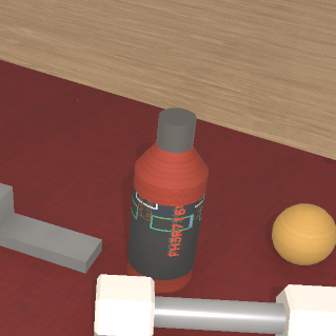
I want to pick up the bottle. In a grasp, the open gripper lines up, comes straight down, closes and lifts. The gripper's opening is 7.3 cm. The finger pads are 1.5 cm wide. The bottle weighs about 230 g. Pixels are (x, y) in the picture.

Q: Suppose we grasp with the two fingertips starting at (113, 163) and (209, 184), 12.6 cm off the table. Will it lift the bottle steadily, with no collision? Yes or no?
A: No
